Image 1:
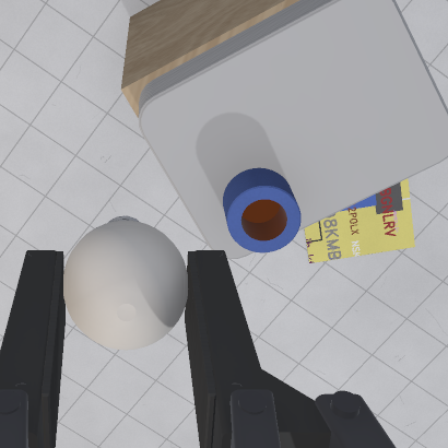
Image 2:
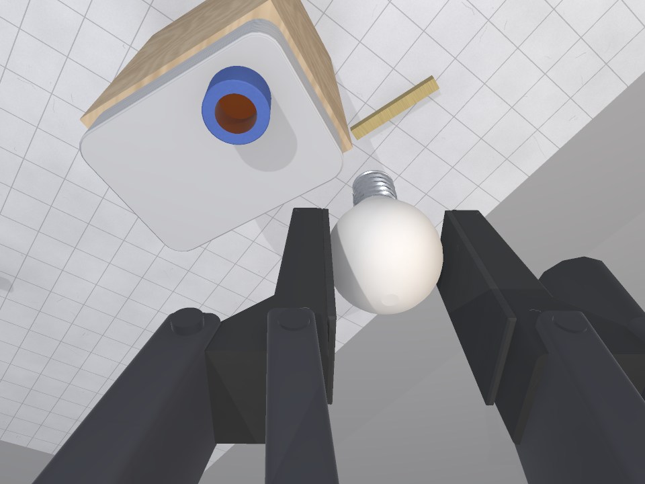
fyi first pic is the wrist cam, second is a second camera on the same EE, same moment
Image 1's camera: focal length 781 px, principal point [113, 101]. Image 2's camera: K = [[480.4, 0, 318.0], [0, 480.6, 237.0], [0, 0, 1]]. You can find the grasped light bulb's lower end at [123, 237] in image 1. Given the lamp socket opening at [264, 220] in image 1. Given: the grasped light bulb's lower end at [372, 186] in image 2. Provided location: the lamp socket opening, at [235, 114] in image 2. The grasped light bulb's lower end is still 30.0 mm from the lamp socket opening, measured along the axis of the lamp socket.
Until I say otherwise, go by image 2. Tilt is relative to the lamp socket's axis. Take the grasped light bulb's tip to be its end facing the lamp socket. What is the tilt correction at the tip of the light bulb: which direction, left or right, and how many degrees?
Left, 3°
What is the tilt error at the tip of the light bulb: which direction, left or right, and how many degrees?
Right, 3°
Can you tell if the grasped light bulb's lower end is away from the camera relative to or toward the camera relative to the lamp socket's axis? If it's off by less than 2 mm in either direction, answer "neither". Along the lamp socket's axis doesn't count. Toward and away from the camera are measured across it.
away
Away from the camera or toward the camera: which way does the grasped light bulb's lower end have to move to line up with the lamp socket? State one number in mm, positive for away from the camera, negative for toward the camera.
-10.7
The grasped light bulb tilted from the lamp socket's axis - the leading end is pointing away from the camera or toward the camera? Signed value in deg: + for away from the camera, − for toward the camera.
-6
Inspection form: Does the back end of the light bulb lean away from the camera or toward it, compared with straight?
The back end leans 6° away from the camera.
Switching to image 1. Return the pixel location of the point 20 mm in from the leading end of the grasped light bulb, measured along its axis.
[125, 269]
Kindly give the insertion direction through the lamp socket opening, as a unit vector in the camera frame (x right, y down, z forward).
[0.04, -0.29, 0.96]
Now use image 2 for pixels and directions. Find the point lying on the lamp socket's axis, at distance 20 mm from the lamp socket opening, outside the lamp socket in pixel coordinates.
[229, 141]
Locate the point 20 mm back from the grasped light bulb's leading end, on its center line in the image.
[380, 234]
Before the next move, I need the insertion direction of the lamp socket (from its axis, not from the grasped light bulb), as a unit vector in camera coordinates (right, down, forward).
[-0.05, -0.59, 0.80]
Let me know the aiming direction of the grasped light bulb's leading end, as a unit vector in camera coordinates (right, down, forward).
[-0.01, -0.67, 0.74]
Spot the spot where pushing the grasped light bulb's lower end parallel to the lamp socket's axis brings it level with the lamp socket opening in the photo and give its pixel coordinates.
[359, 139]
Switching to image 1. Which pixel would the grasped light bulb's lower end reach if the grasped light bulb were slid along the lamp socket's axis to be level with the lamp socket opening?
[127, 189]
